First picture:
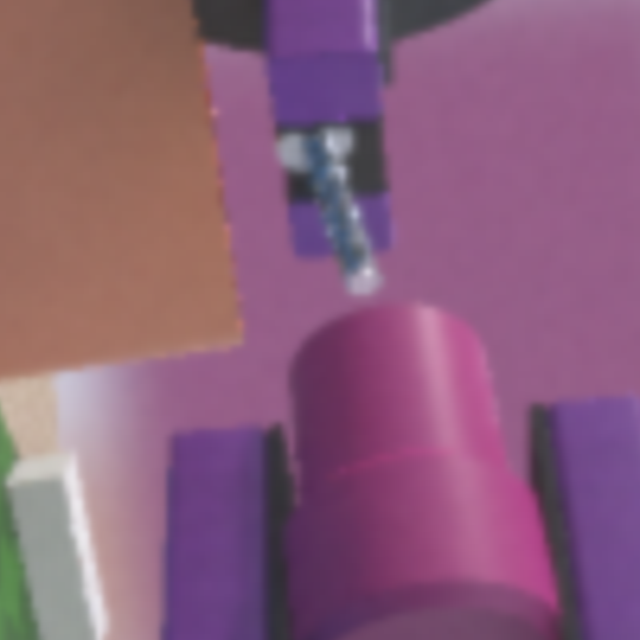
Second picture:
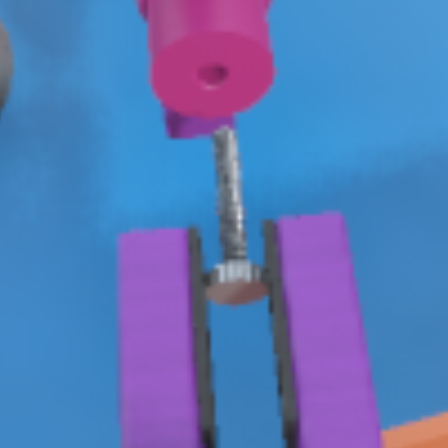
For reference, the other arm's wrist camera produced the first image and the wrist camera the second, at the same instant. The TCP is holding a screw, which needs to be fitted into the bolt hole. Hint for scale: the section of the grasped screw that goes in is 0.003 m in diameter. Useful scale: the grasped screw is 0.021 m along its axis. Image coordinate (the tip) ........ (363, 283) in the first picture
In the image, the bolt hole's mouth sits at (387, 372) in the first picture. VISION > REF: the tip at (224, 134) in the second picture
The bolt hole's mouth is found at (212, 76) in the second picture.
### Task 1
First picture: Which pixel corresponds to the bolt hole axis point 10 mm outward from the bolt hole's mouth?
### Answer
(373, 281)
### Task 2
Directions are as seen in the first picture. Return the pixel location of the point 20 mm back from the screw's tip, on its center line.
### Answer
(313, 136)
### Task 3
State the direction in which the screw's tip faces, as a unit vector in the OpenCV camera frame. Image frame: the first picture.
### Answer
[0.24, 0.73, -0.64]
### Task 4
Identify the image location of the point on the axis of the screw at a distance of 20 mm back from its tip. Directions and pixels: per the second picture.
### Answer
(236, 285)
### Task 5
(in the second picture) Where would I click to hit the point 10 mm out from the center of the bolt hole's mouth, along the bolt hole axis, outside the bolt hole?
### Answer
(217, 135)
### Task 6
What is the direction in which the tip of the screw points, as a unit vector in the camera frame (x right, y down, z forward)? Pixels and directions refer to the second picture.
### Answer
[-0.04, -0.88, 0.48]
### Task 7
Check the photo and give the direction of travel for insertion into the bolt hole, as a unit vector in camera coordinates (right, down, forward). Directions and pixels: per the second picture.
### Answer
[-0.04, -0.80, 0.59]
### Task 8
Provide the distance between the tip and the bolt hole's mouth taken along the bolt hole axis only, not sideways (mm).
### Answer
9 mm
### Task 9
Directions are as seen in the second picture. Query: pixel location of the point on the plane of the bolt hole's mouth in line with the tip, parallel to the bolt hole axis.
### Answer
(219, 80)
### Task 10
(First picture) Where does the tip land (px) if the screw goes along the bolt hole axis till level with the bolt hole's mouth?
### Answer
(375, 366)
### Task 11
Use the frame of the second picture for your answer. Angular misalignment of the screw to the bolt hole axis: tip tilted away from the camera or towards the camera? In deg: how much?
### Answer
towards, 8 deg
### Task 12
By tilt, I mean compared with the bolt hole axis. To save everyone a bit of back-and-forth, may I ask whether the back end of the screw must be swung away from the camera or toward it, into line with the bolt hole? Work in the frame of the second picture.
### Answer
Toward
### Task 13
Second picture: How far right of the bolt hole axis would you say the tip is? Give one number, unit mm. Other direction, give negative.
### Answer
1
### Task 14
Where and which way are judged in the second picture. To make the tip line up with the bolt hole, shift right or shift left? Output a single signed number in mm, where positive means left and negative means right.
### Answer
1
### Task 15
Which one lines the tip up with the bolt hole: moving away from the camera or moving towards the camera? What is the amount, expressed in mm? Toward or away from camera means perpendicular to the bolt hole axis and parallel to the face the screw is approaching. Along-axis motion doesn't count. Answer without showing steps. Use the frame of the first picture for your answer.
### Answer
away, 1 mm
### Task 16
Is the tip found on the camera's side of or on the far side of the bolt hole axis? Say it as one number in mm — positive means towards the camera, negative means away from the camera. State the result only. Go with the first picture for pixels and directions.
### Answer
1
